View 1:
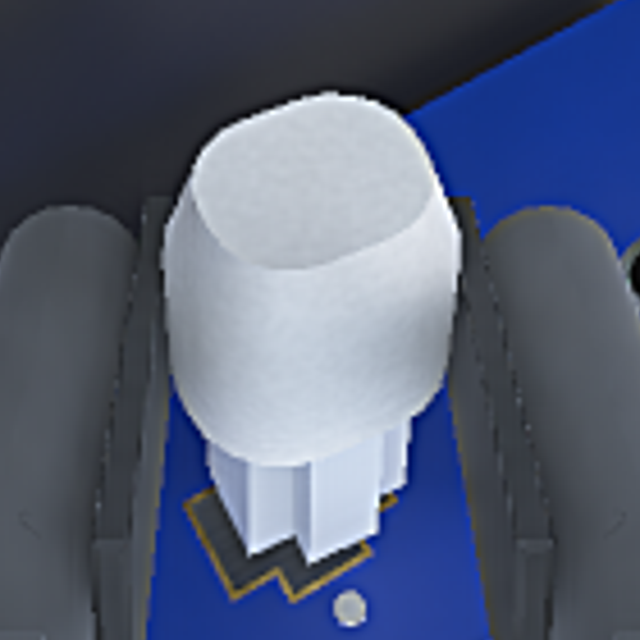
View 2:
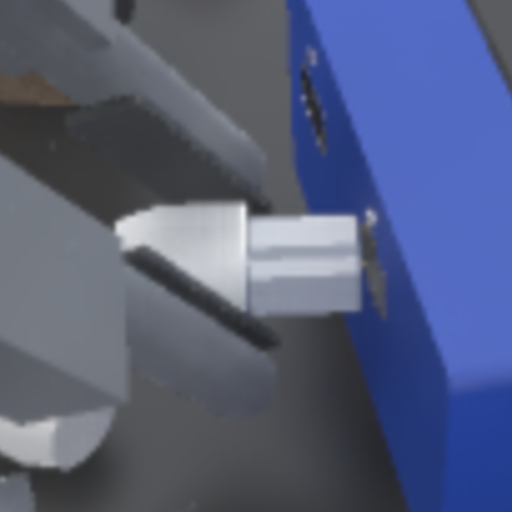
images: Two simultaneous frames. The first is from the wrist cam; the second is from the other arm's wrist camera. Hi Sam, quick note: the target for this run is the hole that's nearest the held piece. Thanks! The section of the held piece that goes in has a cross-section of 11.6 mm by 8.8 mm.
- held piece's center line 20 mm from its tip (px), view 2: (211, 268)
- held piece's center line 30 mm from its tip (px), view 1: (312, 204)
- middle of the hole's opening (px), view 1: (289, 502)
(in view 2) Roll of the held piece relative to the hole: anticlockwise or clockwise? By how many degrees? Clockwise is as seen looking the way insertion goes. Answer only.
clockwise, 2°
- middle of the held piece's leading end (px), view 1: (306, 480)
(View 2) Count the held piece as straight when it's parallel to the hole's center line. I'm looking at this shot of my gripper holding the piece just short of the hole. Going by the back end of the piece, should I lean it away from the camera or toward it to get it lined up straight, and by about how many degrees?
Toward the camera, 7°
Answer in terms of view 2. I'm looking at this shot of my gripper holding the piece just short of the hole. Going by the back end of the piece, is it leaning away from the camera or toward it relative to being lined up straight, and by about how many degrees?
Away from the camera, 7°
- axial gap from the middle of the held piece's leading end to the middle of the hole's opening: 2 mm
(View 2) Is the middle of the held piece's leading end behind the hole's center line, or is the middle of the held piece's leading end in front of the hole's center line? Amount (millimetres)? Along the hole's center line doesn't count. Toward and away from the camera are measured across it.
behind, 1 mm
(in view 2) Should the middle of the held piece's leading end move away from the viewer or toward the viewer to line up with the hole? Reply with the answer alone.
toward
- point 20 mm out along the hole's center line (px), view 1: (242, 357)
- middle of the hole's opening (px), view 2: (371, 268)
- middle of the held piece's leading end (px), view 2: (358, 263)
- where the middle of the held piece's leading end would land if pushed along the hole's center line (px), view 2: (369, 261)
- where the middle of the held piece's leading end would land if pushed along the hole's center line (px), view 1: (309, 490)
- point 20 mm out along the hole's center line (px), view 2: (227, 291)
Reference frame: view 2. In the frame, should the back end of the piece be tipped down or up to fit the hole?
down
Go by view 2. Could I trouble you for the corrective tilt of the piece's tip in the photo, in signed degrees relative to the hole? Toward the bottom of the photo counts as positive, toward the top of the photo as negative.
-6°
